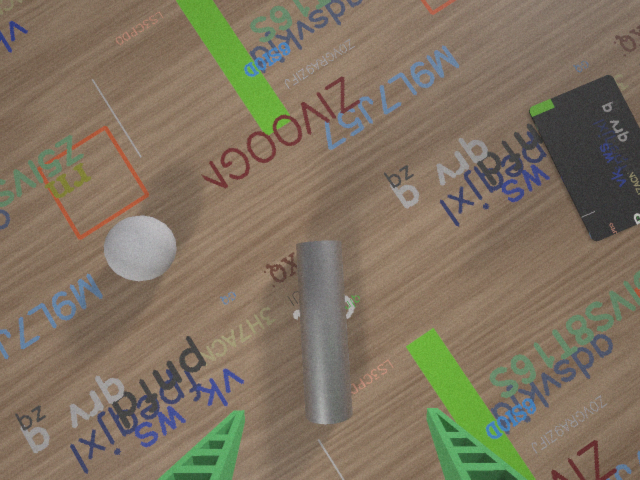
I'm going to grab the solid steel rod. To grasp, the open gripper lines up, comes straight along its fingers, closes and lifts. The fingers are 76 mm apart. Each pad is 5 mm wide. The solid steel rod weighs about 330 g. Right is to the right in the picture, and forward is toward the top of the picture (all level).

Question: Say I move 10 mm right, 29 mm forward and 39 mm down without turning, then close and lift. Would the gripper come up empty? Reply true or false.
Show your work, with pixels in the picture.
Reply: Open fingertips: (280, 329) and (424, 327)
Their height above the table: 12 mm
Way in: clear.
The fingers overlap it by 14 mm from their tips.
Width at the pads: 23 mm
Once gripped, the pads press on it head-on.
Weight: about 330 g
Center of mass: (323, 326)
The pads can hold that.
Answer: false

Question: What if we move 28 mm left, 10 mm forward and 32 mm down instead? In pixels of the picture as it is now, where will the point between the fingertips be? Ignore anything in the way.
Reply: (278, 368)

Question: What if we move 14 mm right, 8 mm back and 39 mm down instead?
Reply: (361, 401)
